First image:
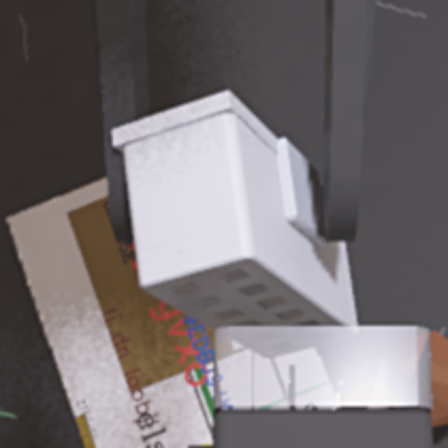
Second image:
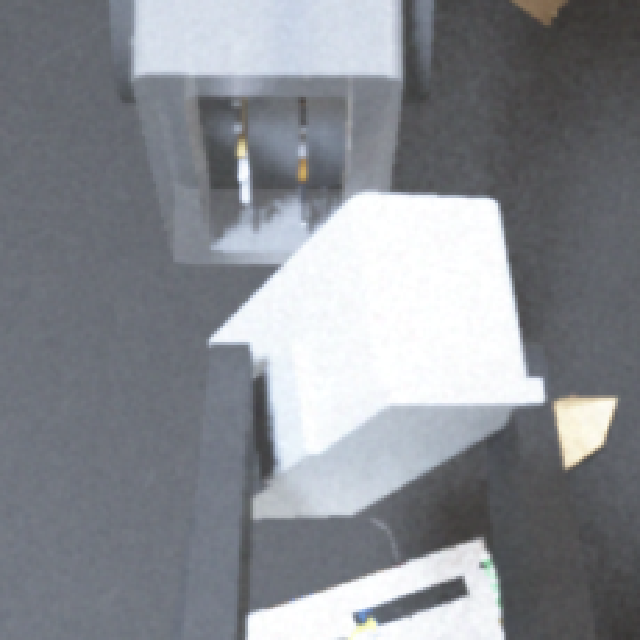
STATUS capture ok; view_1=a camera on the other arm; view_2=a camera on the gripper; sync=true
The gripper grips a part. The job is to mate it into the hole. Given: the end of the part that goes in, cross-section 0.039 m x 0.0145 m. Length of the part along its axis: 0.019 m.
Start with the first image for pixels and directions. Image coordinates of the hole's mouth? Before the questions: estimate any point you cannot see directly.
[313, 389]
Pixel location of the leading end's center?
[259, 314]
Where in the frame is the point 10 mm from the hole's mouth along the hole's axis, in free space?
[313, 312]
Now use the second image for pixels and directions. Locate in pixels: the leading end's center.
[341, 276]
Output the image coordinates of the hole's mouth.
[272, 183]
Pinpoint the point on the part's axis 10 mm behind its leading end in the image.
[354, 374]
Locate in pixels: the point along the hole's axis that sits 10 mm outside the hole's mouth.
[271, 279]
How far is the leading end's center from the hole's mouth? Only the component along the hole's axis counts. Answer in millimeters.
10 mm
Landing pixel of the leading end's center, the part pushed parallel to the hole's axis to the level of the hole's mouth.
[341, 183]
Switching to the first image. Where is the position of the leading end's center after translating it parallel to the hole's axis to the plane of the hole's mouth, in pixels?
[259, 388]
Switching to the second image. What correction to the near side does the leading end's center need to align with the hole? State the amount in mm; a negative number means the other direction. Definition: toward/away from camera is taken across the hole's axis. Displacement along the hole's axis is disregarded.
0
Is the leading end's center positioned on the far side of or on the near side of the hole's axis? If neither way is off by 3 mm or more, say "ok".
ok
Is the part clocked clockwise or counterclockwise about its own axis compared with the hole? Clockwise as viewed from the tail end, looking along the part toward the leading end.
clockwise
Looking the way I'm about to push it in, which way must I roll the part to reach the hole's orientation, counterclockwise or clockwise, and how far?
Counterclockwise, 23°.
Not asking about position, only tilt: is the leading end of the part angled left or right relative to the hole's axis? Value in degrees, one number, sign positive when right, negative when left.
-8
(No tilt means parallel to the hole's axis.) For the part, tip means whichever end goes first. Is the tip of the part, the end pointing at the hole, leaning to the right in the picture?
No
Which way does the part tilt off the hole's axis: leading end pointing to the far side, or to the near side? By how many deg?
1° to the far side
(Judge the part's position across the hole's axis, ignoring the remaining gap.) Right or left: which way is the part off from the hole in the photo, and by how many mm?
Right, 7 mm
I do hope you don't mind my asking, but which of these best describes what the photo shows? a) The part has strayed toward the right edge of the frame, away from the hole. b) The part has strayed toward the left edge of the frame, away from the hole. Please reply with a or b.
a
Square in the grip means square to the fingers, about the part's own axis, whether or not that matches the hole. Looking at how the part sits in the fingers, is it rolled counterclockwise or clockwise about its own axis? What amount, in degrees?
23° clockwise
